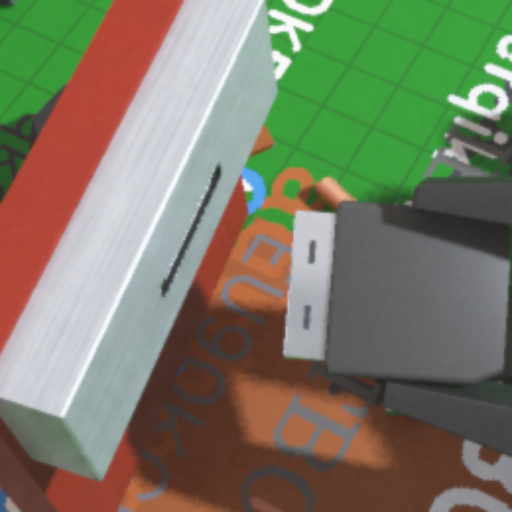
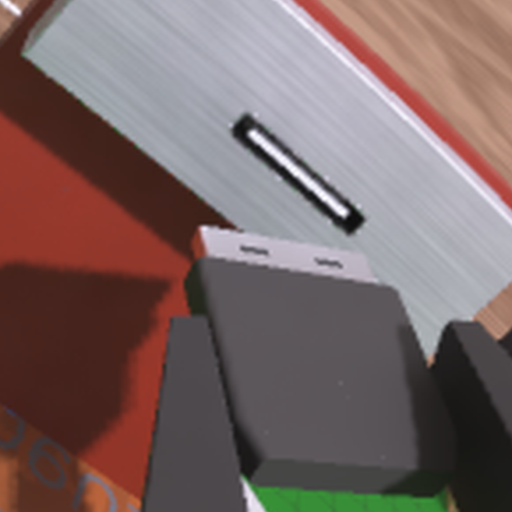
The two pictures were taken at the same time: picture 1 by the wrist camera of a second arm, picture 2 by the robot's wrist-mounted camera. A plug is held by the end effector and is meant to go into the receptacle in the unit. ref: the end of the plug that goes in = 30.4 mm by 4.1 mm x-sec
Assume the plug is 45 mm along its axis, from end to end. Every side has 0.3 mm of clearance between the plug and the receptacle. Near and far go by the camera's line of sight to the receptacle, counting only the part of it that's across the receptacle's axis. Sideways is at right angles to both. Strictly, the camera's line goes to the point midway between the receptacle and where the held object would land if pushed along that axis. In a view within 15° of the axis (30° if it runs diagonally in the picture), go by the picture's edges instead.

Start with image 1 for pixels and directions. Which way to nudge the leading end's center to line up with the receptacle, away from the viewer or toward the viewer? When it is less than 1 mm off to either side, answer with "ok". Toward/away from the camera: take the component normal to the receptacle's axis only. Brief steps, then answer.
Image 1: leading end at (289, 283), receptacle at (191, 229)
Image 2: leading end at (280, 249), receptacle at (299, 176)
Let g be the gap along the axis, d the offset away from image 1's camera, and s the offset downward in image 1
s ≈ 4.9 mm
In image 1 it looks 22.5 mm out along the axis: 0.96 g + 0.29 d = 22.5
In image 2 it looks -6.6 mm across the axis (right is positive): -0.61 d - 0.79 s = -6.6
Solving: g = 22.1 mm, d = 4.5 mm
Answer: toward

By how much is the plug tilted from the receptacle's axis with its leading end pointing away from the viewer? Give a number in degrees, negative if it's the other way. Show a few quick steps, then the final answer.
If it were straight, the plug would be seen about 78° from end-on
It's seen about 89° from end-on
Its rear end leans 89 - 78 = 11° away from the viewer, so its leading end points toward the viewer
Answer: -11

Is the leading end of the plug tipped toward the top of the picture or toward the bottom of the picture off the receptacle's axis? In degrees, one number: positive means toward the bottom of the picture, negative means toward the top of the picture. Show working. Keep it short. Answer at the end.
Leading end at (289, 283)
30 mm back along its center line: (433, 294)
If it were straight, that would be at (428, 325)
The difference has a component of 30.8 px toward the top of the picture
At about 4.89 px/mm, that's 30.8 / 4.89 = 6.3 mm
Its rear end leans asin(6.3 / 30) = 12° that way, so its leading end points toward the bottom of the picture
Answer: 12

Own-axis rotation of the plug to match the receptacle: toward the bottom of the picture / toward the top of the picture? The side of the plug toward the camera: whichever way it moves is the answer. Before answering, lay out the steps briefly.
Across its leading end, its midline runs from (283, 357) to (295, 210)
Matched to the receptacle, that would run from (283, 351) to (295, 219)
So it's rolled about 23° toward the bottom of the picture
Answer: up

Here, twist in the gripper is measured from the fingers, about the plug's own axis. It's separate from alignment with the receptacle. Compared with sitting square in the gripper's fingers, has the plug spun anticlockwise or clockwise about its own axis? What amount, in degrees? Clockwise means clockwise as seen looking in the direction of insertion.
13° clockwise

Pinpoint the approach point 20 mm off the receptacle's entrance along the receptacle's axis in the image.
(282, 256)

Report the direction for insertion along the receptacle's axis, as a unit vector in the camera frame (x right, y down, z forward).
[-0.95, -0.27, 0.18]

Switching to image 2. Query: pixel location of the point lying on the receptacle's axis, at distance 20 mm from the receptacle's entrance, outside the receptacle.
(316, 226)

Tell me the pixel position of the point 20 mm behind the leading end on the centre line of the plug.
(312, 340)

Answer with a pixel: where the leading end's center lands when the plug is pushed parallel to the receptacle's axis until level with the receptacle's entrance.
(266, 190)

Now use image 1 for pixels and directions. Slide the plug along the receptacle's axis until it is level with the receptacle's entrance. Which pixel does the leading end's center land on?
(190, 253)

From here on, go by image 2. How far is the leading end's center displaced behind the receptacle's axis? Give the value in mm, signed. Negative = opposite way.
0.8
